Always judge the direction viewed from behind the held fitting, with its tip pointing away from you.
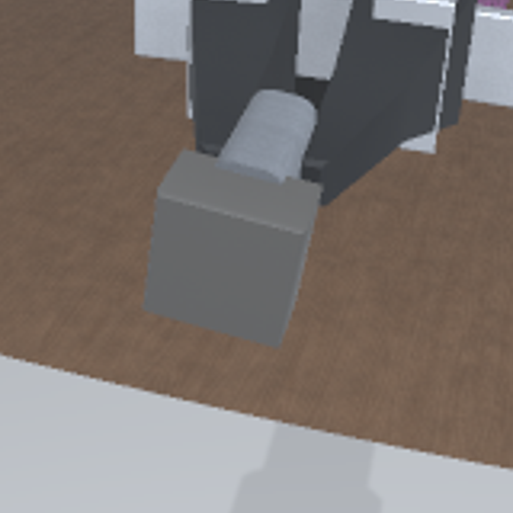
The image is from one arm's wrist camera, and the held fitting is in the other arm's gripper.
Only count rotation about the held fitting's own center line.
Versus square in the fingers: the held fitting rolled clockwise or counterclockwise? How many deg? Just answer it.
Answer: Counterclockwise, 7 deg
